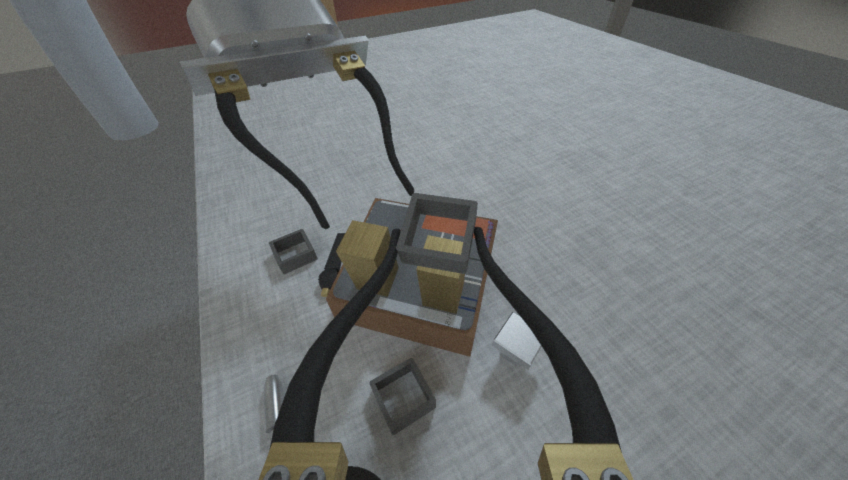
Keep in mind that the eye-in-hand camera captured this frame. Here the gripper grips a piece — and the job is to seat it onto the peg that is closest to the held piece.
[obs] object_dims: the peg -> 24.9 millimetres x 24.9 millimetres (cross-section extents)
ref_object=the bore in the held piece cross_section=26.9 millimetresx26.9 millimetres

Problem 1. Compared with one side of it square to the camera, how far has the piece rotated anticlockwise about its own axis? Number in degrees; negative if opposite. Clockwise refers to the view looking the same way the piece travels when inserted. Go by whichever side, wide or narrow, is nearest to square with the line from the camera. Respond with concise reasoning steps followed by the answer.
Across its leading end, its midline runs from (408, 234) to (471, 244)
Square to the camera, that would run from (407, 242) to (471, 235)
So it's rolled about 17° clockwise
Final answer: -17

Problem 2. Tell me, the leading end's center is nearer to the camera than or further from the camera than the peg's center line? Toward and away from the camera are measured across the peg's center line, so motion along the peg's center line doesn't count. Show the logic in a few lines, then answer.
Leading end at (439, 239), peg at (442, 255)
Gap along the axis ≈ 25.0 mm
Pushed straight on, it lands at (440, 263)
Its miss has a component of 7.7 px nearer to the camera
Scale that way ≈ 1.47 px/mm
Offset = 7.7 / 1.47 = 5.2 mm
Final answer: Nearer

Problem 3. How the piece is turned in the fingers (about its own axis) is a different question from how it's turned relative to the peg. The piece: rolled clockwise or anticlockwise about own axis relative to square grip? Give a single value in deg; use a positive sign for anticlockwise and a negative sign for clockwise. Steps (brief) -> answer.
Across its leading end, its midline runs from (408, 234) to (471, 244)
Square in the fingers, that would run from (407, 240) to (472, 237)
So it's rolled about 13° clockwise
Final answer: -13

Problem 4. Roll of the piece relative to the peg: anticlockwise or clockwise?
Anticlockwise

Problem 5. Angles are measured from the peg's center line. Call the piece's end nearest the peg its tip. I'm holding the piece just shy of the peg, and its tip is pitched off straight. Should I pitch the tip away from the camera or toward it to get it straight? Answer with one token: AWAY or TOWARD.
TOWARD

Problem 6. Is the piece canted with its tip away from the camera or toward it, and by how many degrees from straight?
Tip away from the camera, 6°

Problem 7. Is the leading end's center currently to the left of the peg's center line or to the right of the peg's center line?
Left

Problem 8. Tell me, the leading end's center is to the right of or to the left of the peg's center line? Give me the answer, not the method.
Left
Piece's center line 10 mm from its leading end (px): (438, 229)
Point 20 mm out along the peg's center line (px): (441, 236)
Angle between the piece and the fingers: 62°
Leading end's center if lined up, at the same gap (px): (441, 231)
